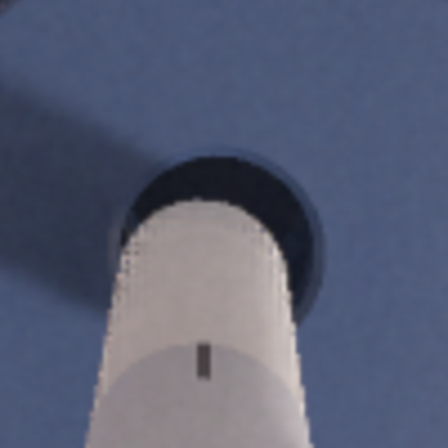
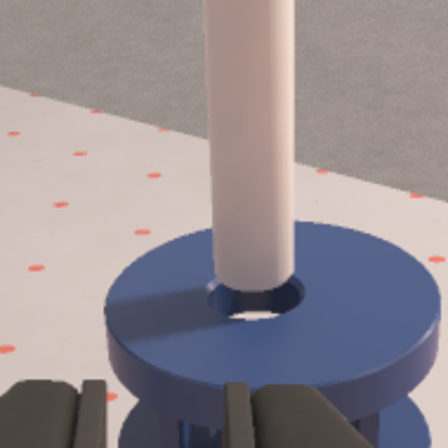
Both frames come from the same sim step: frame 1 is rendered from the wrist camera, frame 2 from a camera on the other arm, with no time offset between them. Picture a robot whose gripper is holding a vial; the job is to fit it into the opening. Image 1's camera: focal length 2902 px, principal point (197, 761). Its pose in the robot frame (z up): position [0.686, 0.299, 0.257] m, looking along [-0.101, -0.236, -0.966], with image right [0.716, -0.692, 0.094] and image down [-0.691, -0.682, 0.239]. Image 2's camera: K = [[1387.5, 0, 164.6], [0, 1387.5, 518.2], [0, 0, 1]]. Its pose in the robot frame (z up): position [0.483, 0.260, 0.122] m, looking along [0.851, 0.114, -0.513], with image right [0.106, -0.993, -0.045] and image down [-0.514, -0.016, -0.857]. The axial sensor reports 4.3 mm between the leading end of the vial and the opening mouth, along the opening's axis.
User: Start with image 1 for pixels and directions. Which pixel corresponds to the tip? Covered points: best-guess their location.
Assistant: (201, 283)

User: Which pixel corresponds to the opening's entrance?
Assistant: (216, 256)

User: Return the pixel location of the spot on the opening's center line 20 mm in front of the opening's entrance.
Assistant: (217, 305)

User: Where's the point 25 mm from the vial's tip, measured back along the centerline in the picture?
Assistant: (200, 351)

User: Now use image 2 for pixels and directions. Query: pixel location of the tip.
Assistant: (254, 273)

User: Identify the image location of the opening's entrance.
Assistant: (254, 292)

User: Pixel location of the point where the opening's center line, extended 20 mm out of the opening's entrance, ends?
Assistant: (251, 175)

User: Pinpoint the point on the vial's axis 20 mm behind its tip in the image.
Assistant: (251, 153)

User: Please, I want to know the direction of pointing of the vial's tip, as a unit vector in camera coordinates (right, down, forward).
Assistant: [0.06, 0.78, 0.62]

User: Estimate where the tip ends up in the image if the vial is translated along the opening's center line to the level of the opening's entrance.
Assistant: (254, 298)

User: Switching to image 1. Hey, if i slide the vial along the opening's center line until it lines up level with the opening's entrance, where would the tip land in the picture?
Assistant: (201, 273)

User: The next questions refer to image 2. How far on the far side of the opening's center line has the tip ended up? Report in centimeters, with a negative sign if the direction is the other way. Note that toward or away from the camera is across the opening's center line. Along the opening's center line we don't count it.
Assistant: -0.17

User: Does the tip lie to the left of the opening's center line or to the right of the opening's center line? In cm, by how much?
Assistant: 0.00 cm

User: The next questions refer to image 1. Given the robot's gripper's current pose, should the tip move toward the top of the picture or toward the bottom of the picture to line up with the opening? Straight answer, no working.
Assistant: Up

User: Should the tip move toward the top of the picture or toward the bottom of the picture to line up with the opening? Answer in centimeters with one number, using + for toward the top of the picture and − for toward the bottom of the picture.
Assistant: +0.13

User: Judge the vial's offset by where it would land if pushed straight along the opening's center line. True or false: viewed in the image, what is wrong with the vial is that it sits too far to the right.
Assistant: False

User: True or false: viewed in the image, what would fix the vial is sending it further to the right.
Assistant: True
